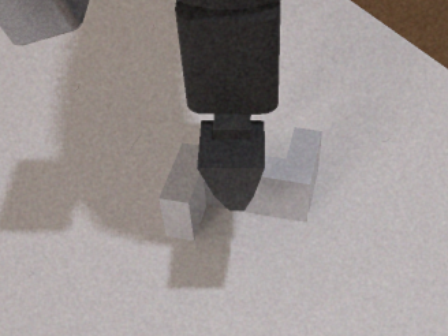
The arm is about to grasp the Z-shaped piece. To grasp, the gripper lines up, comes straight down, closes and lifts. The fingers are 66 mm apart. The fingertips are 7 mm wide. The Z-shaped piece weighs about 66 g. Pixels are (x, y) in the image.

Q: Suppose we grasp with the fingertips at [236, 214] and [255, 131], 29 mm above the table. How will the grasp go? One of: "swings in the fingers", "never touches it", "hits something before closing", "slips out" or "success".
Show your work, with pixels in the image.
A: Way in: clear.
The fingers overlap it by 5 mm from their tips.
Width at the pads: 16 mm
Once gripped, the pads press on it head-on.
Weight: about 66 g
Center of mass: [245, 182], 2 mm horizontally from the middle of where it's gripped
The pads can hold that.
Answer: success
